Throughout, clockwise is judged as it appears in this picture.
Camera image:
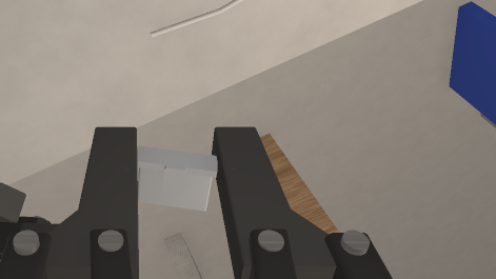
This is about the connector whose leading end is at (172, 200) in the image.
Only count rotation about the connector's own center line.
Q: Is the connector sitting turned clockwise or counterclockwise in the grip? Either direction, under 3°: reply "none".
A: Clockwise
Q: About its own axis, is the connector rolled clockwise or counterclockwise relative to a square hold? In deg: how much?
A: Clockwise, 9°
